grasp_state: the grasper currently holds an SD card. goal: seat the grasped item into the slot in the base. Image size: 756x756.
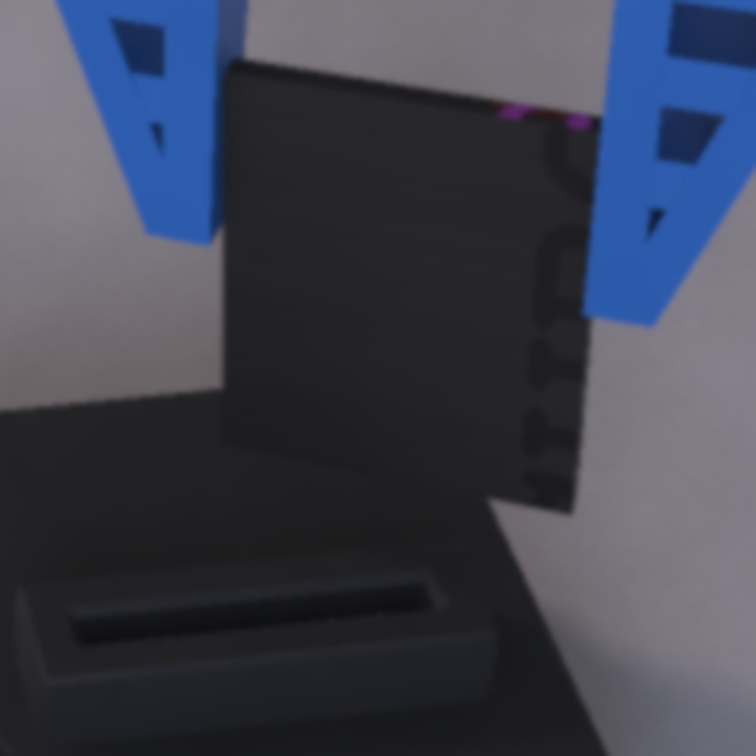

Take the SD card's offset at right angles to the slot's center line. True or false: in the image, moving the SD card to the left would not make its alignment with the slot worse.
True

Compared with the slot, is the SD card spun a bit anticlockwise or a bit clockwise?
clockwise

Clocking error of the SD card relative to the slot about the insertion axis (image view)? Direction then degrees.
CW 29 deg

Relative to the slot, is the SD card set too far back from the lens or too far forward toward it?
Too far back from the lens, 7.8 mm.

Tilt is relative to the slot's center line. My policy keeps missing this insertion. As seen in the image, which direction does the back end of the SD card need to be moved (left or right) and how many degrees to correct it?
Right, 3 degrees

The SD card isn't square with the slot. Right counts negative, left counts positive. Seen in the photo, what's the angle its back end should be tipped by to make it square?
-3°

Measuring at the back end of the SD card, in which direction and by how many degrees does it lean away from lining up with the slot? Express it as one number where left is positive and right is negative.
+3°
